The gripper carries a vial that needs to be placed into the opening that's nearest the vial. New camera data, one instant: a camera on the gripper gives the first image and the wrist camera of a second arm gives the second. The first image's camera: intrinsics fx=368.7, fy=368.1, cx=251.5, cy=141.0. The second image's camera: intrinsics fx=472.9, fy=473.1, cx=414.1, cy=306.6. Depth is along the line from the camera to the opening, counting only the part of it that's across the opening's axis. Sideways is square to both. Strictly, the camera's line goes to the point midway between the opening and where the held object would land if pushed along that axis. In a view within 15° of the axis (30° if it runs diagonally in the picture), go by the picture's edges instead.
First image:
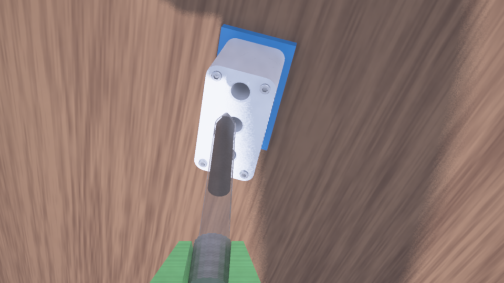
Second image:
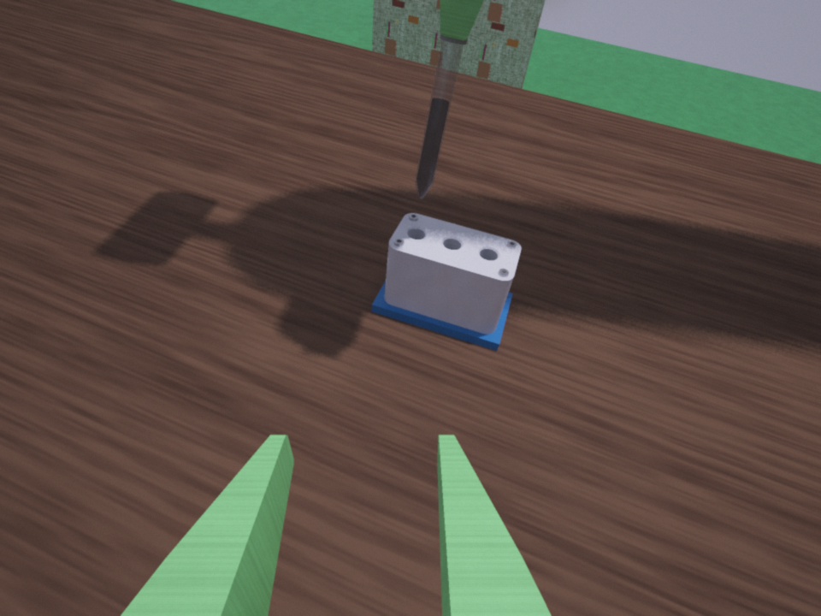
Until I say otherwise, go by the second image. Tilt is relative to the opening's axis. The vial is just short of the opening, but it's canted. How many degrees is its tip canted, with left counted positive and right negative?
+4°

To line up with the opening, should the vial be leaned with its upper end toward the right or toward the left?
Its upper end should be leaned toward the left.

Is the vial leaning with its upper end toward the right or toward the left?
Its upper end is leaning toward the right.

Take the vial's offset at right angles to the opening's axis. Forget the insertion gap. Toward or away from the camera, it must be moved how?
Away from the camera

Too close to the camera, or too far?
Too close.

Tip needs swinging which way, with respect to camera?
Away from the camera.
